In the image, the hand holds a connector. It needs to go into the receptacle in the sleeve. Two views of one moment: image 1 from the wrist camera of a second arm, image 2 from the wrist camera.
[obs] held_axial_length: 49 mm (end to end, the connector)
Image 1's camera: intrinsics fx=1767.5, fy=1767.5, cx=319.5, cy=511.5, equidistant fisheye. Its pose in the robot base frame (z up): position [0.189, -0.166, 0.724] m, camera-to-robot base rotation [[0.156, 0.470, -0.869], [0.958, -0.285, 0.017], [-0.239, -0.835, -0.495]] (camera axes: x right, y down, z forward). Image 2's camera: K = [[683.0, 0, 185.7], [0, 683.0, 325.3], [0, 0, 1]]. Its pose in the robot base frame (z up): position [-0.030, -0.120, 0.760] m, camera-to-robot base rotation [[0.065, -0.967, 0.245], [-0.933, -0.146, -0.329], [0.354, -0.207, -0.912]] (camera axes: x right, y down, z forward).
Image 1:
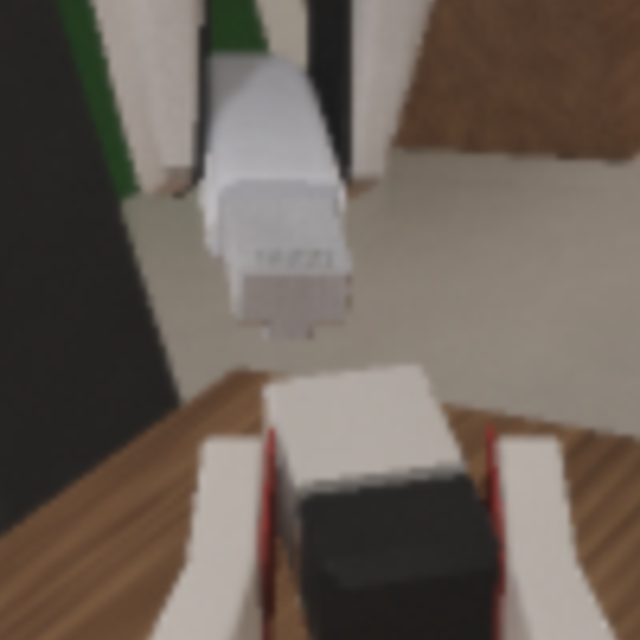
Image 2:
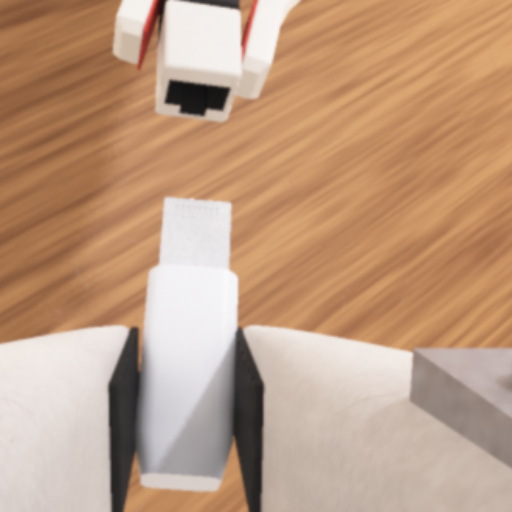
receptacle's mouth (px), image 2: (197,95)
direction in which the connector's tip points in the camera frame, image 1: [0.14, 0.64, -0.75]
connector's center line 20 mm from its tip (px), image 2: (190,308)
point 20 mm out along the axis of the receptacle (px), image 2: (196,183)
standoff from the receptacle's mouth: 25.8 mm
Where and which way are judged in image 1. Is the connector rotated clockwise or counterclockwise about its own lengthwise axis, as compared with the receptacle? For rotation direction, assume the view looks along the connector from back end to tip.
counterclockwise
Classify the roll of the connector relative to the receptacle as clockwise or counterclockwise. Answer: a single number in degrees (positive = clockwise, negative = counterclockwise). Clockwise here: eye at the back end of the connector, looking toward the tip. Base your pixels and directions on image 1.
-6.4
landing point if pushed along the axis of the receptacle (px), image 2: (197,95)
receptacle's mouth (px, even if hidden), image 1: (344,434)
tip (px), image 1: (294,296)
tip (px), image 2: (196,210)
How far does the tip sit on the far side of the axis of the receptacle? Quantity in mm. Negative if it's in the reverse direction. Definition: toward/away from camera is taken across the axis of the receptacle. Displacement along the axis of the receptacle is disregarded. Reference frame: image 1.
-0.1
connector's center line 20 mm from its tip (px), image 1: (272,200)
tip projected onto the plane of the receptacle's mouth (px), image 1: (344,434)
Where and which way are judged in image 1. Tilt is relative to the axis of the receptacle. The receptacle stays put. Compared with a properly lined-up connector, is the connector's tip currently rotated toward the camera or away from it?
The tip is rotated 2.5° away from the camera.
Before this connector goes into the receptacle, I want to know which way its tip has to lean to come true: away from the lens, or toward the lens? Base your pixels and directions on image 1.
Toward the lens
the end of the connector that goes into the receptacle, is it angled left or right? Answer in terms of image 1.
left
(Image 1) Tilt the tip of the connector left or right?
Right
